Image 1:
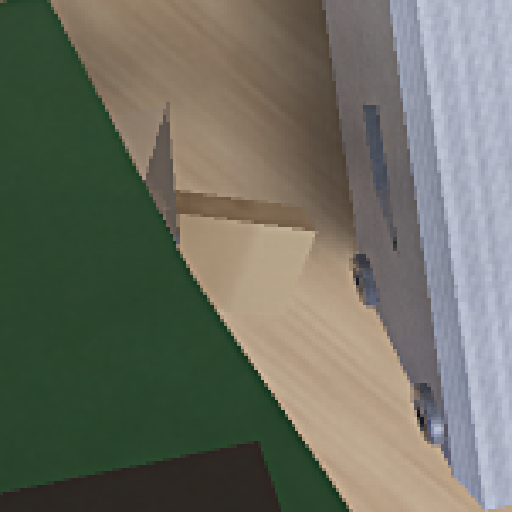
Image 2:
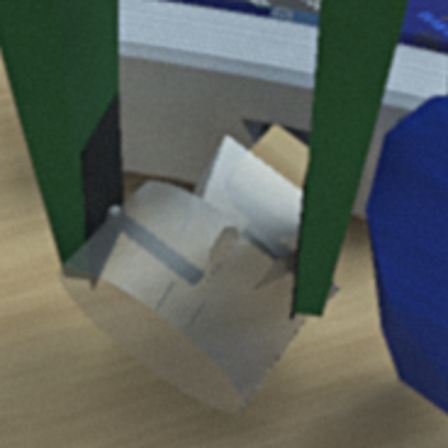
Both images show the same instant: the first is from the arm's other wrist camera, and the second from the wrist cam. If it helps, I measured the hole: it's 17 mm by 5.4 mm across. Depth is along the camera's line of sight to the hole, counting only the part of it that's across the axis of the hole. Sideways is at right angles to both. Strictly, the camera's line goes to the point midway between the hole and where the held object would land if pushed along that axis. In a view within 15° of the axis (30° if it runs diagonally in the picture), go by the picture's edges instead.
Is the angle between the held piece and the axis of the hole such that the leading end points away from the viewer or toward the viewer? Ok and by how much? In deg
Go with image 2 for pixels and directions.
6 degrees toward
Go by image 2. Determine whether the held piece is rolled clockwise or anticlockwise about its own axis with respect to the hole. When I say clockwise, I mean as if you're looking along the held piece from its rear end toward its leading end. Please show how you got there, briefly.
Across its leading end, its midline runs from (273, 132) to (337, 181)
Matched to the hole, that would run from (269, 143) to (342, 171)
So it's rolled about 21° clockwise
Answer: clockwise
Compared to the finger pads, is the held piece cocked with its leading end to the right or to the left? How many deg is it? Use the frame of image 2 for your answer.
17 degrees right
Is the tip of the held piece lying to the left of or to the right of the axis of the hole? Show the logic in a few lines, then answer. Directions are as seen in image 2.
Leading end at (305, 157), hole at (285, 139)
Gap along the axis ≈ 10.6 mm
Pushed straight in, it lands at (314, 125)
Its miss has a component of 24.2 px to the right
Scale that way ≈ 5.7 px/mm
Offset = 24.2 / 5.7 = 4.2 mm
Answer: right
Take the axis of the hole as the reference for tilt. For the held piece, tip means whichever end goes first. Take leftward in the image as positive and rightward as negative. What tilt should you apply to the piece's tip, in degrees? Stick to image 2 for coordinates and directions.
16°
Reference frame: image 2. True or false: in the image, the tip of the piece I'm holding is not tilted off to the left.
True
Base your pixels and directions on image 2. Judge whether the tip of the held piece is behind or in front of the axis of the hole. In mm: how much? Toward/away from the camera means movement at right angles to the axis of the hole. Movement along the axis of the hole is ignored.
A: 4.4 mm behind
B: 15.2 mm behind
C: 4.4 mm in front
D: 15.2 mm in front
C
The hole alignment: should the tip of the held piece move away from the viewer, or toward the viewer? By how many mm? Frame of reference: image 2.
4.4 mm away
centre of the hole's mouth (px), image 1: (378, 164)
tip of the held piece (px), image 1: (296, 255)
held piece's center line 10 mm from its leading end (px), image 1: (198, 242)
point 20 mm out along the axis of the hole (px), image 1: (189, 201)
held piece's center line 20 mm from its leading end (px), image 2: (249, 221)
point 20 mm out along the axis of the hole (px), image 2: (265, 201)
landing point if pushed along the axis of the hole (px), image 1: (398, 234)
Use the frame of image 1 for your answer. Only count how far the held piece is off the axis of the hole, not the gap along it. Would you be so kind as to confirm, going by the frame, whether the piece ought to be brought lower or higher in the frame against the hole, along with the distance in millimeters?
Higher, 6.2 mm
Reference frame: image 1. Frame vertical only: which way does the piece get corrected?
Toward the top
